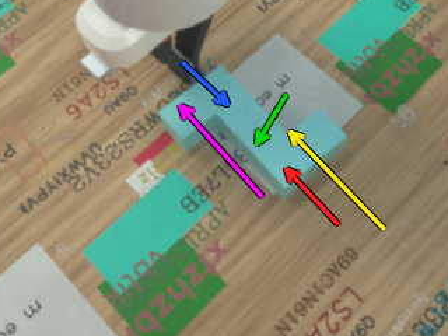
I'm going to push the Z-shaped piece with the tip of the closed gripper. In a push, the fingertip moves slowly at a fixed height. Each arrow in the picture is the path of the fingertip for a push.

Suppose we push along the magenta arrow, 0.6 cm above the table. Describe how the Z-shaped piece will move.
It slides, and turns clockwise by about 20° (seen from above).
